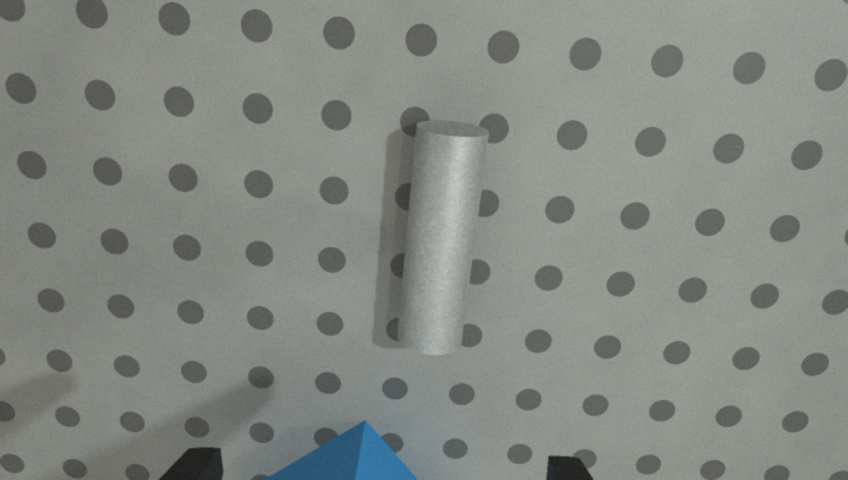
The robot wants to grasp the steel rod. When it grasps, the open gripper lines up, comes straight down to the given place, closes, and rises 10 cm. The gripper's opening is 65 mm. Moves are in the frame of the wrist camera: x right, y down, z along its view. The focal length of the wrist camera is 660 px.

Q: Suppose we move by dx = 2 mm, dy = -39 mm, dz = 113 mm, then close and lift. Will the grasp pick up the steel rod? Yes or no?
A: Yes
